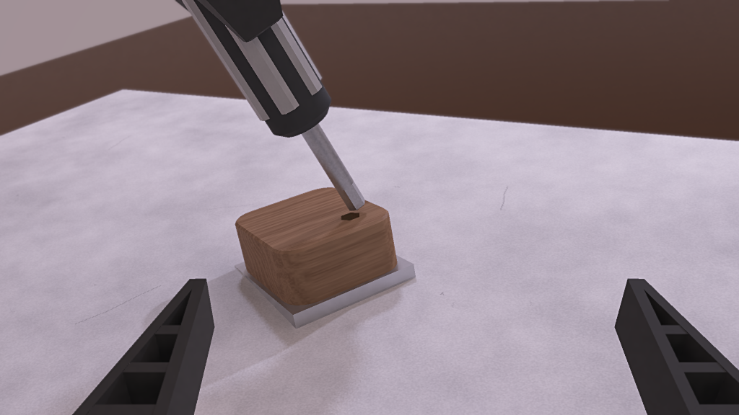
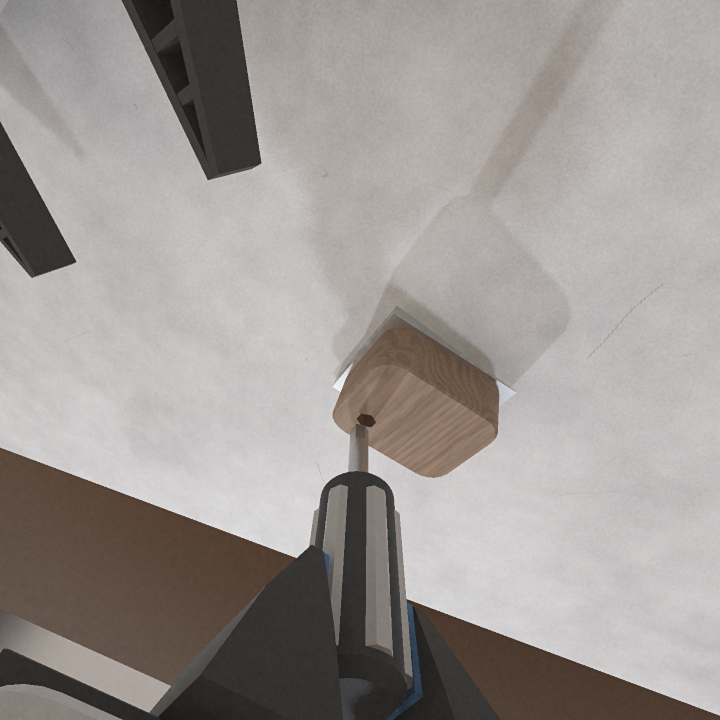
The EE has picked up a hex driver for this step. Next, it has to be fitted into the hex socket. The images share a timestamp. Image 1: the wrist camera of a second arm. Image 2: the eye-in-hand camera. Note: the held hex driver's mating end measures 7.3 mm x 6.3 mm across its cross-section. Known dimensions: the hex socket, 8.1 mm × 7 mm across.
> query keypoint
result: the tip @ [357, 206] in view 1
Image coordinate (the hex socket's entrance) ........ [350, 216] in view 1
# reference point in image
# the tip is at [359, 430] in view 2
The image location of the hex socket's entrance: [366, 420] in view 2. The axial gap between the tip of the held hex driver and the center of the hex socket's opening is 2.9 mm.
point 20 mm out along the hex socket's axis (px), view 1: [340, 166]
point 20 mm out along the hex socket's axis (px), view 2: [353, 459]
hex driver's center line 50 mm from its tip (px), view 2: [356, 520]
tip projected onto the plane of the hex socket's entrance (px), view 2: [361, 425]
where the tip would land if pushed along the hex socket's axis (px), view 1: [359, 213]
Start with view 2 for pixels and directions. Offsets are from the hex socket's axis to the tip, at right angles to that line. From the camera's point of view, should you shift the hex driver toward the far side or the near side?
The near side
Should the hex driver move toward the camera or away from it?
toward
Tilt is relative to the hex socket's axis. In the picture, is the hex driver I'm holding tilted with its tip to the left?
Yes
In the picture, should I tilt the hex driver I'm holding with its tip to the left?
No
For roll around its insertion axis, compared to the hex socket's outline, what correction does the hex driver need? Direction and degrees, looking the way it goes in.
Counterclockwise 6°
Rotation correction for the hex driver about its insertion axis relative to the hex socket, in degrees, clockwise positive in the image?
-6
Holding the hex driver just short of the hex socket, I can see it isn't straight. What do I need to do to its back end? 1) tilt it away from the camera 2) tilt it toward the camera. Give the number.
1
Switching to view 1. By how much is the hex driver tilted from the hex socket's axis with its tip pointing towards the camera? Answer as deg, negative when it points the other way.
-6
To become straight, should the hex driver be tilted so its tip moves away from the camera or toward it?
It should be tilted so its tip moves toward the camera.
